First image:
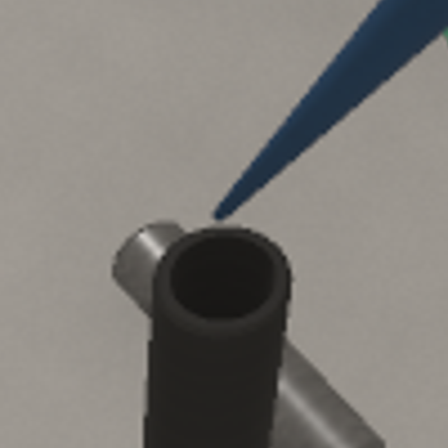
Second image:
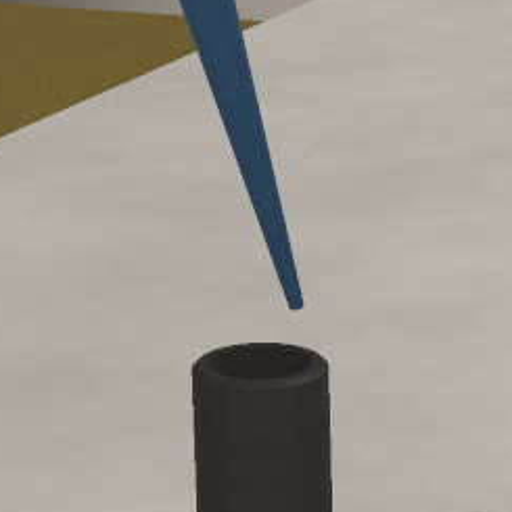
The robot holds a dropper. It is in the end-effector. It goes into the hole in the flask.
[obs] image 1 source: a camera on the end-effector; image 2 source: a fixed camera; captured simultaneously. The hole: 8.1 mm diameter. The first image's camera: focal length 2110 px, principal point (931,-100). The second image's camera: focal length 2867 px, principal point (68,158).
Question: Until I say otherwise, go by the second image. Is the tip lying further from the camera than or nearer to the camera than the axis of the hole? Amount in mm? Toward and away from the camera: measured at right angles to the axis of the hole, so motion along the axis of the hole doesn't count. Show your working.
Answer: The second image: tip at (296,305), hole at (259,362)
The first image: tip at (219,215), hole at (223,277)
Let g be the gap along the axis, d the offset away from the second image's camera, and s the offset to the right in the second image
s ≈ 2.9 mm
In the second image it looks 4.3 mm out along the axis: 0.95 g + 0.32 d = 4.3
In the first image it looks -0.8 mm across the axis (right is positive): -1.0 d - 0.09 s = -0.8
Solving: g = 4.3 mm, d = 0.5 mm
Answer: Further, 0.5 mm
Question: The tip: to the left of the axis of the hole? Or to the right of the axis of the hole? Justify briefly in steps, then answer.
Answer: Tip at (296,305), hole at (259,362)
Gap along the axis ≈ 4.3 mm
Pushed straight in, it lands at (297,359)
Its miss has a component of 38.1 px to the right
Scale that way ≈ 13.0 px/mm
Offset = 38.1 / 13.0 = 2.9 mm
Answer: Right
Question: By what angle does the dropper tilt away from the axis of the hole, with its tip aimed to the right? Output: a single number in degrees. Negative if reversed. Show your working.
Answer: Tip at (296,305)
20 mm back along its center line: (233,88)
If it were straight, that would be at (289,51)
The difference has a component of 57.1 px to the left
At about 13.51 px/mm, that's 57.1 / 13.51 = 4.2 mm
Its tail end leans asin(4.2 / 20) = 12° that way, so its tip points to the right
Answer: 12
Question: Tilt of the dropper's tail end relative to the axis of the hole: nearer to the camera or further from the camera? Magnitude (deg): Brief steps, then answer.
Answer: If it were straight, the dropper would be seen about 73° from end-on
It's seen about 56° from end-on
Its tail end leans 73 - 56 = 17° nearer to the camera, so its tip points further from the camera
Answer: Nearer, 17°
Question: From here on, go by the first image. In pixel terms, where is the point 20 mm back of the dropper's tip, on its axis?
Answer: (320,110)
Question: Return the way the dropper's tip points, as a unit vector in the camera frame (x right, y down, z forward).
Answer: [-0.59, 0.48, 0.65]
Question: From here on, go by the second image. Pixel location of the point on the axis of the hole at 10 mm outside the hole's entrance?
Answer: (256,237)
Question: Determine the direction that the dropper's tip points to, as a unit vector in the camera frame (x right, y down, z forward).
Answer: [0.27, 0.82, 0.50]
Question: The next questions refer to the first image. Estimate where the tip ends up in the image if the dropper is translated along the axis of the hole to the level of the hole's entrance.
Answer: (216,247)
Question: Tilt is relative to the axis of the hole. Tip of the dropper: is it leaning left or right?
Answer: Left.
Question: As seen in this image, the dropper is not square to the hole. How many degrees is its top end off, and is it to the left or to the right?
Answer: 18 degrees, to the right
